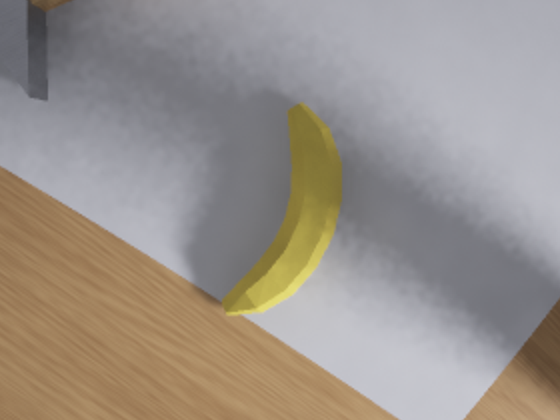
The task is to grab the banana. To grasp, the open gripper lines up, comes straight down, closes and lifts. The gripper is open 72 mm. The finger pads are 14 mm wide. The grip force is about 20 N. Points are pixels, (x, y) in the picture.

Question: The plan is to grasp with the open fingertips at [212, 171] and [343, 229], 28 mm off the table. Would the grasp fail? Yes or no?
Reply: Yes
